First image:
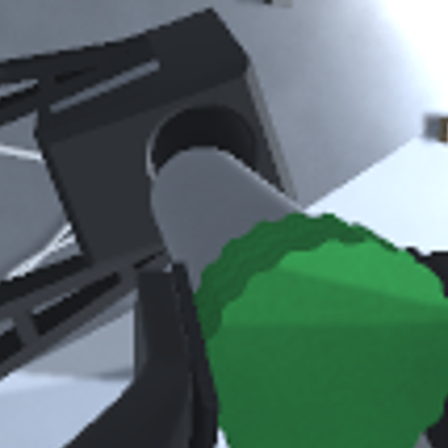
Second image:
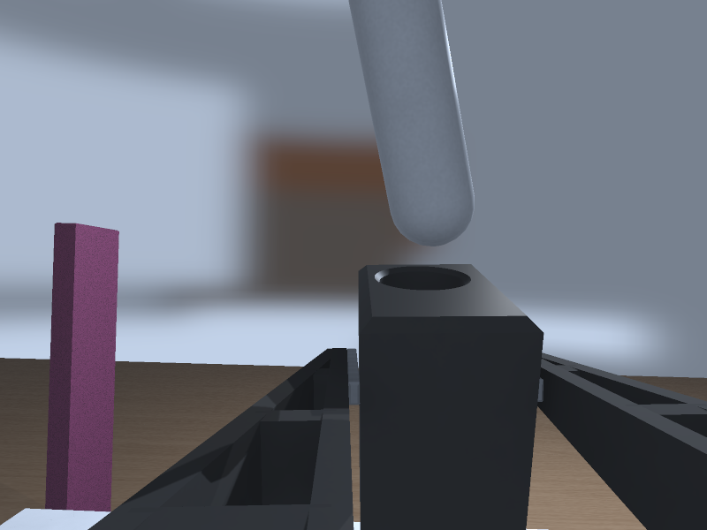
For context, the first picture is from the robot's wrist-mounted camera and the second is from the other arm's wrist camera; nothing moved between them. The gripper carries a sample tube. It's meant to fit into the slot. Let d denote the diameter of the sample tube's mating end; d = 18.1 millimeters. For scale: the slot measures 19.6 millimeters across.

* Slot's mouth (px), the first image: (202, 155)
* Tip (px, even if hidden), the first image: (196, 190)
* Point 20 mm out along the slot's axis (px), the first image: (216, 192)
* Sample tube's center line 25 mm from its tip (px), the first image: (214, 213)
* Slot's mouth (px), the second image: (422, 277)
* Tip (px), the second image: (439, 244)
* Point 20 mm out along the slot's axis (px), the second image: (424, 188)
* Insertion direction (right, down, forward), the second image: [0.01, 0.97, 0.23]
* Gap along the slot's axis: 0.0081 m
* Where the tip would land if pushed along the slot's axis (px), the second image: (437, 280)
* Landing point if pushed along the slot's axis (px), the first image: (191, 175)
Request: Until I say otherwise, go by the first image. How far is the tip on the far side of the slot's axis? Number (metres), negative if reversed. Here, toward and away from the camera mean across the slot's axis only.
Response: 0.0031
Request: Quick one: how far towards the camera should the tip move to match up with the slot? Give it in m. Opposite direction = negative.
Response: 0.0031
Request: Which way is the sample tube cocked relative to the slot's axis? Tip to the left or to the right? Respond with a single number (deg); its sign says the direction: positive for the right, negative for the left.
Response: -4
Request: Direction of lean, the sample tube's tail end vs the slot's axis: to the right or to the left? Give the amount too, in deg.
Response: 4° right
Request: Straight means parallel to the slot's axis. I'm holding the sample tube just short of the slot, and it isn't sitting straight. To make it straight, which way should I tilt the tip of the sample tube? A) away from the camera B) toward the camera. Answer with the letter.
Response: B
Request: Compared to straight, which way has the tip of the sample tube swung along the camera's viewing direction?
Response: Away from the camera
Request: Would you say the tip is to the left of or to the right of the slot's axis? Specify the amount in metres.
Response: 0.0032 m left
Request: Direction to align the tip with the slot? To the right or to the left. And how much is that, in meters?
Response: 0.0032 m right
